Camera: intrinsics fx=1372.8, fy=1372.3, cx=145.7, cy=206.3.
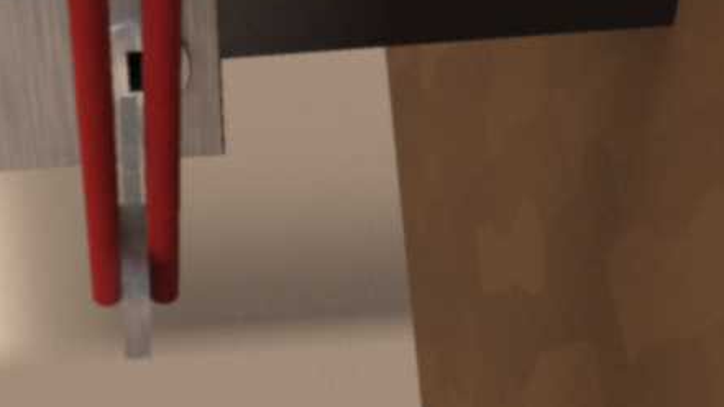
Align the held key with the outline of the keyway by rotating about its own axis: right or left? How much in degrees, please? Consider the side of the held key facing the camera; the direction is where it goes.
Left, 3°

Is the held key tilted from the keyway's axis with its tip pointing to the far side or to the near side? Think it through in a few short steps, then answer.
If it were straight, the held key would be seen about 31° from end-on
It's seen about 41° from end-on
Its rear end leans 41 - 31 = 10° to the far side, so its tip points to the near side
Answer: Near side

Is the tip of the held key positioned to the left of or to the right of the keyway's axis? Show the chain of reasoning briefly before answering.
Tip at [128, 101], keyway at [137, 71]
Gap along the axis ≈ 9.9 mm
Pushed straight in, it lands at [127, 71]
Its miss has a component of 10.4 px left
Scale that way ≈ 5.94 px/mm
Offset = 10.4 / 5.94 = 1.8 mm
Answer: Left

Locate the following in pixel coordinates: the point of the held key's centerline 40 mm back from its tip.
[135, 286]

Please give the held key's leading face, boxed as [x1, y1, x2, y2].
[119, 96, 136, 106]

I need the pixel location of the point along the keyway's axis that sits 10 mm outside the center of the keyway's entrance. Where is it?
[138, 102]

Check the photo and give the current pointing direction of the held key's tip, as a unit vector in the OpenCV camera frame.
[-0.04, -0.71, 0.70]

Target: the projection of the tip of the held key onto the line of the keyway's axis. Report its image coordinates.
[138, 101]

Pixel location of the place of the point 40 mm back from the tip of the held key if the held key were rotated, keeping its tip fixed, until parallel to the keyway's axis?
[133, 250]
